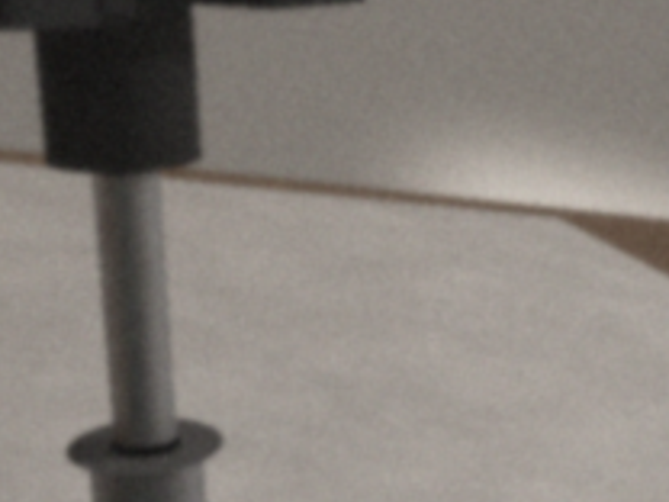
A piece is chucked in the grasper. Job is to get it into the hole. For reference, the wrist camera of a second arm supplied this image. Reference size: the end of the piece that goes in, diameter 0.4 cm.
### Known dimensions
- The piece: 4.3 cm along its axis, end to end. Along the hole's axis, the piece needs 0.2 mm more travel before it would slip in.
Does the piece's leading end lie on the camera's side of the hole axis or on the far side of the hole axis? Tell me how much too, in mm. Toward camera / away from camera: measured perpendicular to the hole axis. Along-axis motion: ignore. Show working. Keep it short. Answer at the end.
Tip at [146, 443], hole at [145, 445]
Gap along the axis ≈ 0.2 mm
Pushed straight in, it lands at [146, 445]
Its miss has a component of 0.3 px towards the camera
Scale that way ≈ 5.82 px/mm
Offset = 0.3 / 5.82 = 0.1 mm
Final answer: camera's side, 0.1 mm

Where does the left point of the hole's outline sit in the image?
[108, 448]

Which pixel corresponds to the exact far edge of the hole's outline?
[144, 432]

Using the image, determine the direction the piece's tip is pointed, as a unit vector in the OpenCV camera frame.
[0.00, 0.95, 0.31]

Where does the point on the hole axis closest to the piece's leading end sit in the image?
[145, 443]

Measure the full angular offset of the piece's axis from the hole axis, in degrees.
0 degrees
